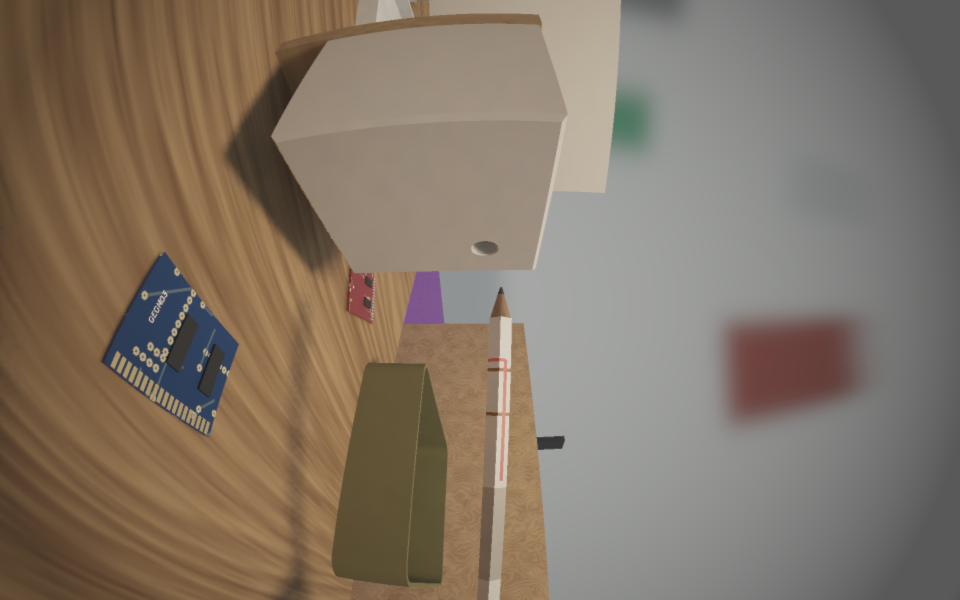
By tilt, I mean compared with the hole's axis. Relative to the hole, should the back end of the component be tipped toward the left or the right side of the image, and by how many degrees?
Toward the right side, 3 degrees
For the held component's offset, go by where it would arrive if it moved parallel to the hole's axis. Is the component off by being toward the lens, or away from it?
Toward the lens, 1.6 mm.
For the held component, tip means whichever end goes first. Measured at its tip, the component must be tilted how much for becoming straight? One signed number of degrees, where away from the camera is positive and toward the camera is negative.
+7°
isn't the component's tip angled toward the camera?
yes
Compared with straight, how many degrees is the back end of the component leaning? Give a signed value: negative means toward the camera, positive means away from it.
+7°
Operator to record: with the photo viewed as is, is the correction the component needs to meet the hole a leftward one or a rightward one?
Leftward
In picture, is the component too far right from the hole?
Yes
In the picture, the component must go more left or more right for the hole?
More left
